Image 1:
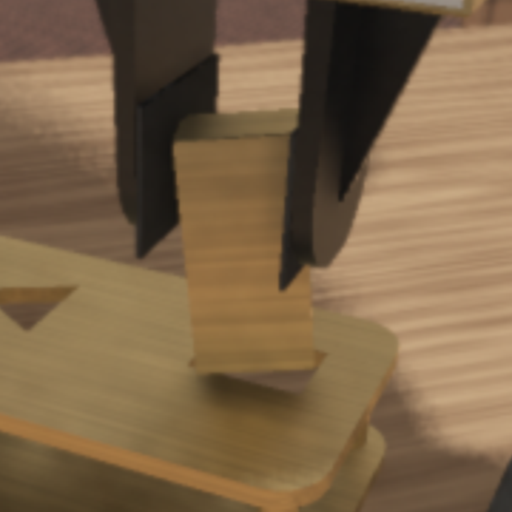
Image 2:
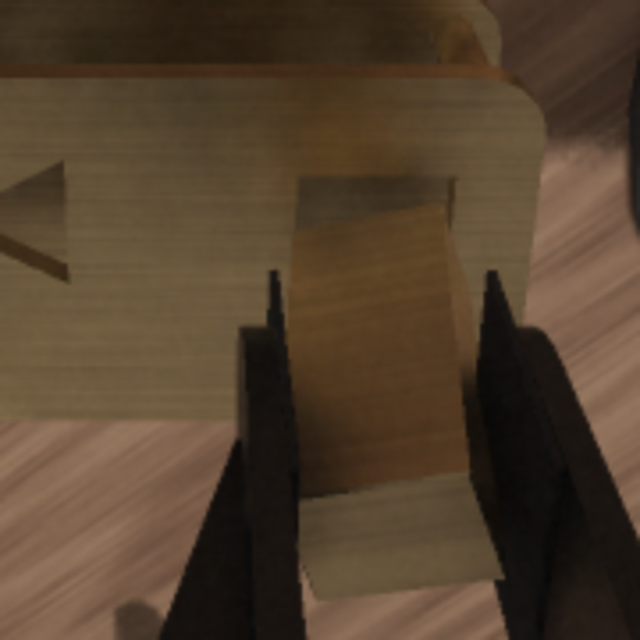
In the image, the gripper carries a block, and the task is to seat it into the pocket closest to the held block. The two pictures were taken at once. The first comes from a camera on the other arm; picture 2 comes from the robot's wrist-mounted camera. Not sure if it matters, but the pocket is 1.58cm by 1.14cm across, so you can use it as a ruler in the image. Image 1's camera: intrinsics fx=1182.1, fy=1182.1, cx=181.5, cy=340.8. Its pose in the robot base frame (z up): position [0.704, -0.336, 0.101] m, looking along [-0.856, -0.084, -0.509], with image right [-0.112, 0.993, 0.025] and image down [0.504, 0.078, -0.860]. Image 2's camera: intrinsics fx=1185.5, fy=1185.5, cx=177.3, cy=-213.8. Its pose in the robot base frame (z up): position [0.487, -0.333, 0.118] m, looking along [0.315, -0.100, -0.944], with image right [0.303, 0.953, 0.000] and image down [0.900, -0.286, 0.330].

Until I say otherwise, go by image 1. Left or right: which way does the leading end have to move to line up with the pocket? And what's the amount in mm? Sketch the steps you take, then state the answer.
Leading end at [256, 353], pocket at [258, 359]
Gap along the axis ≈ 2.3 mm
Pushed straight in, it lands at [255, 368]
Its miss has a component of 2.4 px left
Scale that way ≈ 7.6 px/mm
Offset = 2.4 / 7.6 = 0.3 mm
Final answer: Right, 0.3 mm
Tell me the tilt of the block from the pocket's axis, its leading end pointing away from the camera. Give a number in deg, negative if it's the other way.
-3
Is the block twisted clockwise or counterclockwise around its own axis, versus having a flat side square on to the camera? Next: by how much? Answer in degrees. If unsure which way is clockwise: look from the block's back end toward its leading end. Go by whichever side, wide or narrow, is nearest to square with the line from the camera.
Clockwise, 3°
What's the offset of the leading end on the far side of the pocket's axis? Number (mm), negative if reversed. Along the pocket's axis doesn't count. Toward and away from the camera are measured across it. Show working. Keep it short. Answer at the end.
Image 1: leading end at [256, 353], pocket at [258, 359]
Image 2: leading end at [380, 259], pocket at [373, 223]
Let g be the gap along the axis, d the offset away from image 1's camera, and s the offset to the right in image 1
s ≈ -0.3 mm
In image 1 it looks 0.7 mm out along the axis: 0.85 g + 0.52 d = 0.7
In image 2 it looks 3.4 mm out along the axis: 0.65 g - 0.76 d - 0.07 s = 3.4
Solving: g = 2.3 mm, d = -2.5 mm
Final answer: -2.5
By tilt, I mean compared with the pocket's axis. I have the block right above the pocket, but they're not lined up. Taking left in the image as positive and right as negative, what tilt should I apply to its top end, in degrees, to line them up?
-7°
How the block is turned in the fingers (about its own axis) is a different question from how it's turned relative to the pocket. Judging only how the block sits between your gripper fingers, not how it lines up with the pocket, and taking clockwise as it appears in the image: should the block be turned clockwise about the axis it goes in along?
Yes
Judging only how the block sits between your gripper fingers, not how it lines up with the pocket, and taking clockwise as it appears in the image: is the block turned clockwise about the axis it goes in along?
No
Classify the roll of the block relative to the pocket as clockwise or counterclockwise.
Counterclockwise
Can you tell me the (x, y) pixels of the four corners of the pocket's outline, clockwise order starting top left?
[219, 326], [328, 352], [300, 394], [186, 365]
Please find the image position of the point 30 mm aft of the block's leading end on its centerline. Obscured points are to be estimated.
[239, 129]
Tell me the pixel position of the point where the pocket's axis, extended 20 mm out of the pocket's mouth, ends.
[267, 221]
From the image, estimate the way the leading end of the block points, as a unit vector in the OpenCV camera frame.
[0.09, 0.89, 0.45]
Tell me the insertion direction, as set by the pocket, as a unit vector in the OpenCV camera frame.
[-0.02, 0.86, 0.51]
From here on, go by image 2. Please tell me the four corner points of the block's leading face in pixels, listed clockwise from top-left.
[292, 230], [440, 200], [469, 288], [324, 314]
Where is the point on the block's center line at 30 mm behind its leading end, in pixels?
[390, 531]
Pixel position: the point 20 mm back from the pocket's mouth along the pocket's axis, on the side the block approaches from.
[410, 383]
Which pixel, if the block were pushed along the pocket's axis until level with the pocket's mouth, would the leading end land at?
[377, 242]
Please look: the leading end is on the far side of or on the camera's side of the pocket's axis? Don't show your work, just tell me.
Far side
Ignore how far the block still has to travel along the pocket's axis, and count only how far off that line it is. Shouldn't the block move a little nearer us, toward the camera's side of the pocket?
Yes
